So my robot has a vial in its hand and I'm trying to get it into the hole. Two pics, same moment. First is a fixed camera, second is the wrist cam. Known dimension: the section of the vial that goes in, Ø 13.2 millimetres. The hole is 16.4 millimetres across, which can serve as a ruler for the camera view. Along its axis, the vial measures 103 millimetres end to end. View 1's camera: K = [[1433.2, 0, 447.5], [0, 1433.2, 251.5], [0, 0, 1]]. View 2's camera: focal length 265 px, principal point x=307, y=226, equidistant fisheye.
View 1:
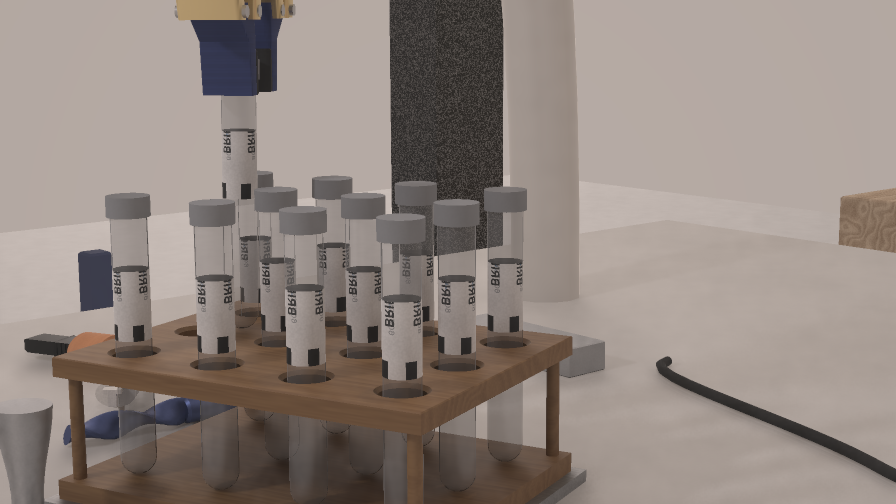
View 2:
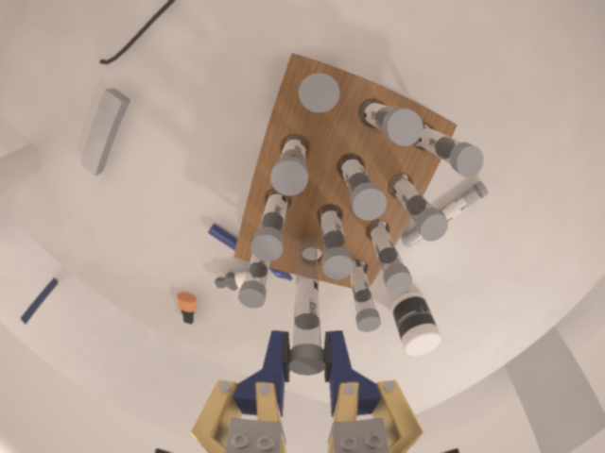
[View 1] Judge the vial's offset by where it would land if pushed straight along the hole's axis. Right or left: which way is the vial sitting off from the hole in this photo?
right

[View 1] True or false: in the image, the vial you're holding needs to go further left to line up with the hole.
True
